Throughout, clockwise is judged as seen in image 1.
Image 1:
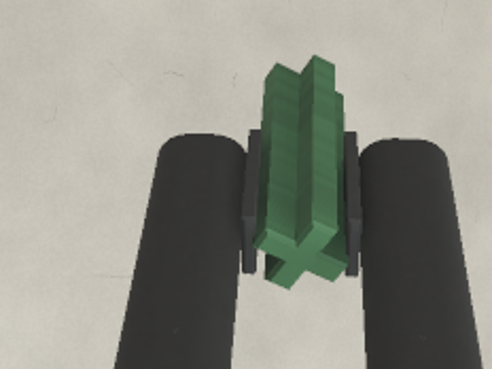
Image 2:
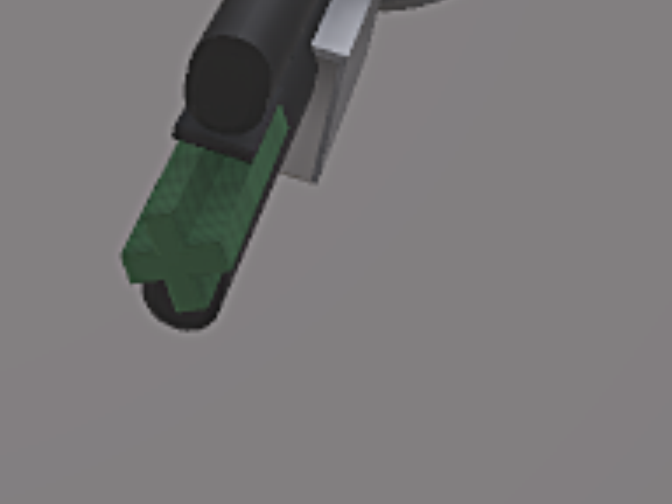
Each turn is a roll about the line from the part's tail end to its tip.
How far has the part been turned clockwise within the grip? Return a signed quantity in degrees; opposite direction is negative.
+30
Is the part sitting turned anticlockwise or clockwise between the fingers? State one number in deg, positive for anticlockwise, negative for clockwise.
-30
